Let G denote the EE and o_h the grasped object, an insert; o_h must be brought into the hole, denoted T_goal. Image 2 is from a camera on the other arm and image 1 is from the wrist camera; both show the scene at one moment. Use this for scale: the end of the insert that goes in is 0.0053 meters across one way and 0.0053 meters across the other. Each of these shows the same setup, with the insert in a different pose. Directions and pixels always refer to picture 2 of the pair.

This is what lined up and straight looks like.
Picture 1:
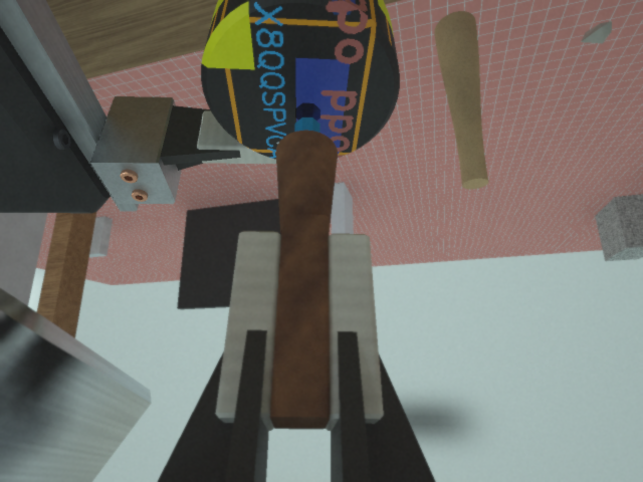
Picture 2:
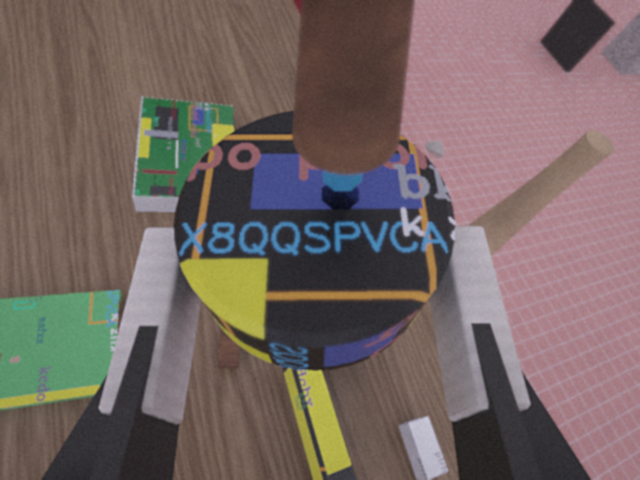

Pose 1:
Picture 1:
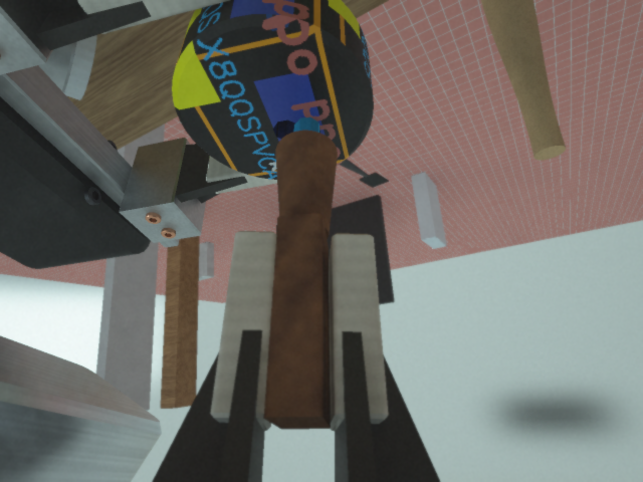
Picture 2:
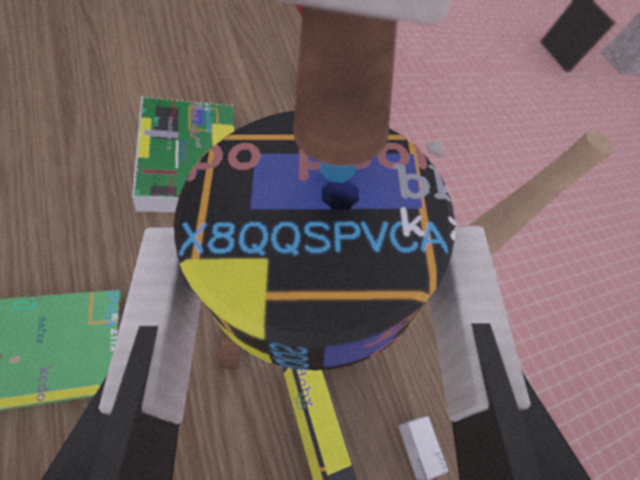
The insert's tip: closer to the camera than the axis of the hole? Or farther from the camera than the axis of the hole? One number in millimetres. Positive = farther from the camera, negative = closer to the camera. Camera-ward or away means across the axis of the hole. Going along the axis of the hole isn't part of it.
4.6
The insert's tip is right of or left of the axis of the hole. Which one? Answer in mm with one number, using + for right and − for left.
-0.7
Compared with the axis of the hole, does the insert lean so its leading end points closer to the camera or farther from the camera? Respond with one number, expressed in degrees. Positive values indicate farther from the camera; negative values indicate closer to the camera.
0.0
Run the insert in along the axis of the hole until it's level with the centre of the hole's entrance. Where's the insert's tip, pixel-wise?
(337,169)

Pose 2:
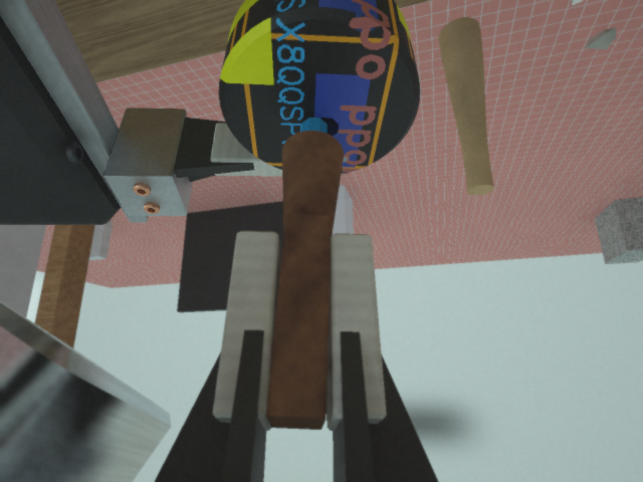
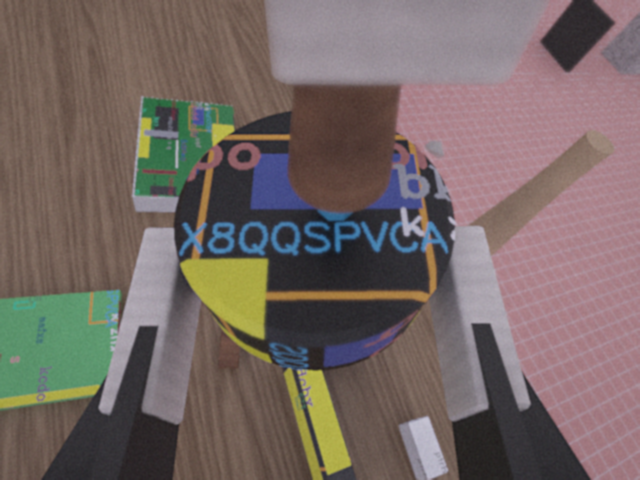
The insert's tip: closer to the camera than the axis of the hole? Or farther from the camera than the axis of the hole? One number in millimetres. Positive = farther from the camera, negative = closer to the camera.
-2.5
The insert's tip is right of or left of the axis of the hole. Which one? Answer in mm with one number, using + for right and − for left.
-0.5
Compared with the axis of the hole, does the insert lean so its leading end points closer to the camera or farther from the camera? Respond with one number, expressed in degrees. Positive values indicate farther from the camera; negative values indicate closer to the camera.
1.9
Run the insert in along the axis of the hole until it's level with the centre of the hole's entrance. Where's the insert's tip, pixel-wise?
(335,208)

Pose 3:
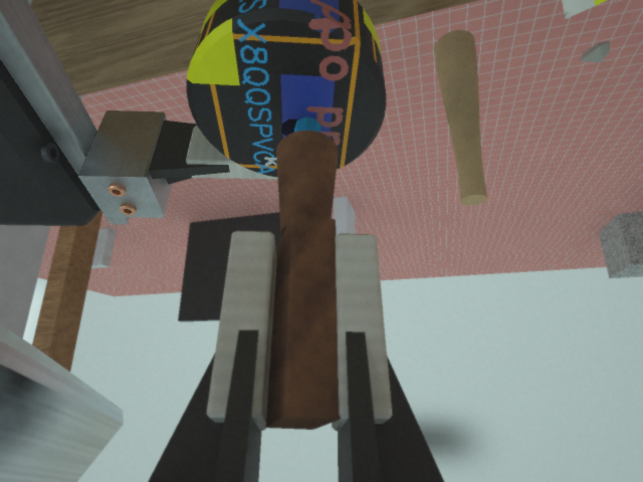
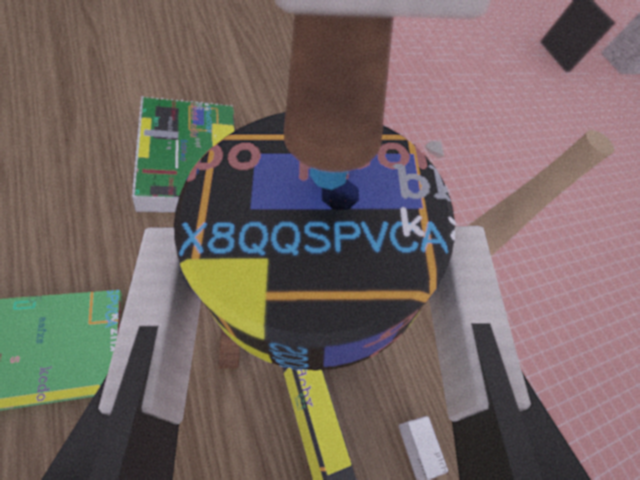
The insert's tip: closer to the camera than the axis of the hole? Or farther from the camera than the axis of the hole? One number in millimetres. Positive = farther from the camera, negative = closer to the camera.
2.8
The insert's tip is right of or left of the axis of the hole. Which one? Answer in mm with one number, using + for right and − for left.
-1.9
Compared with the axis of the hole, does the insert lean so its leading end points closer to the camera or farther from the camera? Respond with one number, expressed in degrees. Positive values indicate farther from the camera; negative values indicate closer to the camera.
-1.0
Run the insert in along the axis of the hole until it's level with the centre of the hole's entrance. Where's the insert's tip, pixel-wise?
(328,178)

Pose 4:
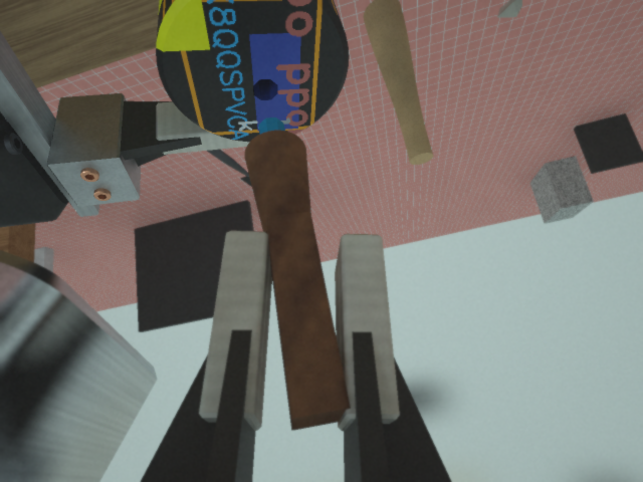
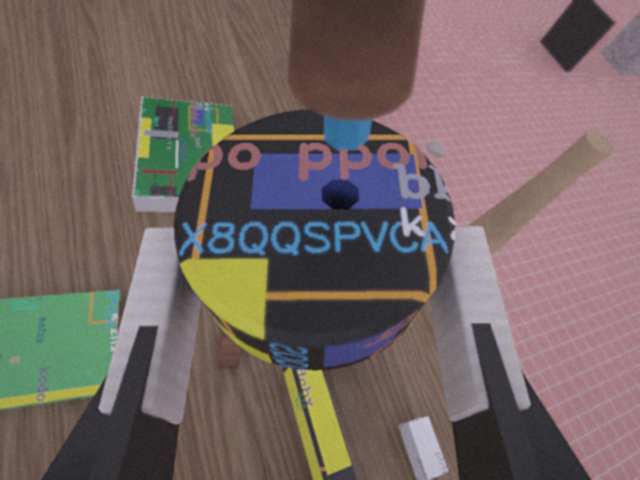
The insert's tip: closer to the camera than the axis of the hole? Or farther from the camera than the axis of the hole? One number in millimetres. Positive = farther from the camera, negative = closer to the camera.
0.0
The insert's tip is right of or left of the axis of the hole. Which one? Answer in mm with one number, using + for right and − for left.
0.0
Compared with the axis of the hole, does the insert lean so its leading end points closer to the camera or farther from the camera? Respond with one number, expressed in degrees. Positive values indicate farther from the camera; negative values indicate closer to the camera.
-0.2
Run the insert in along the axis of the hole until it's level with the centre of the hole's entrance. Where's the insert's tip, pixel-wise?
(340,194)

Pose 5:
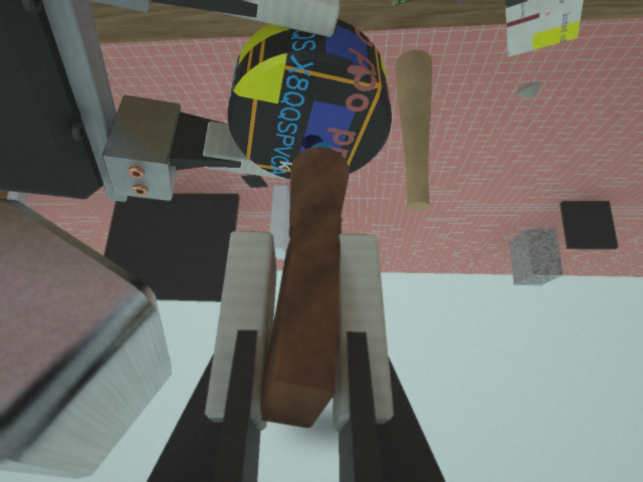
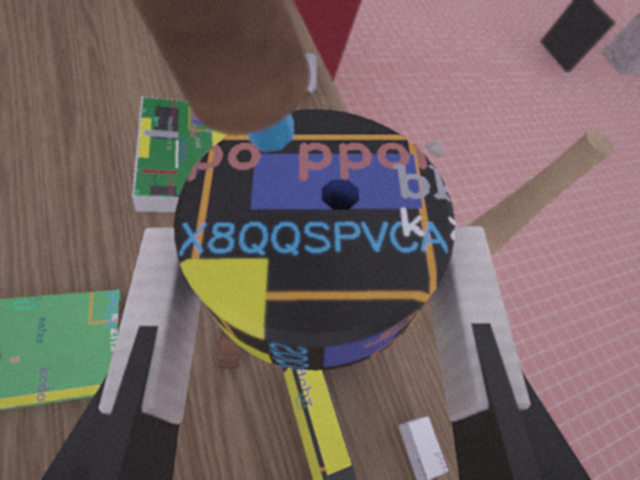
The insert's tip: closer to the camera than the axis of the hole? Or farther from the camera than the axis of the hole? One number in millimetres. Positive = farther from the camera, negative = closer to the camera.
0.6
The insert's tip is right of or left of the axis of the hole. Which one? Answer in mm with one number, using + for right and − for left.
-8.9
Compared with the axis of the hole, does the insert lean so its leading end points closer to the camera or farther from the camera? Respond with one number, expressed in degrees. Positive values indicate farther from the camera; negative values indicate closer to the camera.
6.7
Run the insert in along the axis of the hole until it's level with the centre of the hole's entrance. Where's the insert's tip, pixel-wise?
(280,192)
